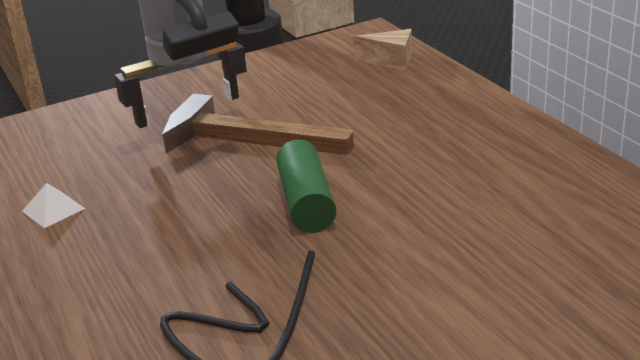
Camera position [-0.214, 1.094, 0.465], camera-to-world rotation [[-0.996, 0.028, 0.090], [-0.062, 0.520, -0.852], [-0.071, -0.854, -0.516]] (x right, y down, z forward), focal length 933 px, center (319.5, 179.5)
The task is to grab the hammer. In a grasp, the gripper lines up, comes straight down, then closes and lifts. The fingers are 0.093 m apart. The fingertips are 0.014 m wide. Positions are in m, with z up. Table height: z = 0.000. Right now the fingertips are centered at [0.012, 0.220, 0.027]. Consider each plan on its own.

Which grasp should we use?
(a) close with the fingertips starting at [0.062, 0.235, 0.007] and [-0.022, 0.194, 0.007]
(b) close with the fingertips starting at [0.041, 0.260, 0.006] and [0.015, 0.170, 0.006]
(a)

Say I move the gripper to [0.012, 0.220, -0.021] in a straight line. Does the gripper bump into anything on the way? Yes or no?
Yes

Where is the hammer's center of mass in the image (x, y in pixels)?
[197, 121]

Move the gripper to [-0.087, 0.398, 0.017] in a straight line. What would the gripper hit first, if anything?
The rod
